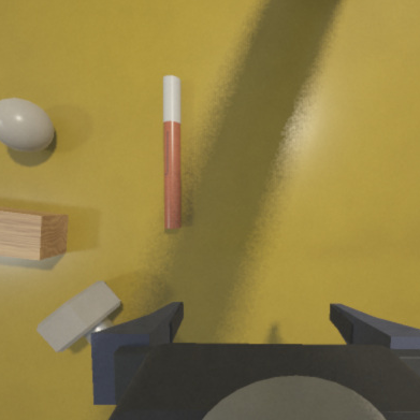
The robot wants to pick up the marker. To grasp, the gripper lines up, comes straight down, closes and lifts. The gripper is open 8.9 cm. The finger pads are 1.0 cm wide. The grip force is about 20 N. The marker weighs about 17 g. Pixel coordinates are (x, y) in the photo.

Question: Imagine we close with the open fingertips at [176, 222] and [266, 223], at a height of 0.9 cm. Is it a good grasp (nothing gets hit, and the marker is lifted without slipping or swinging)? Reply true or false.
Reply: false
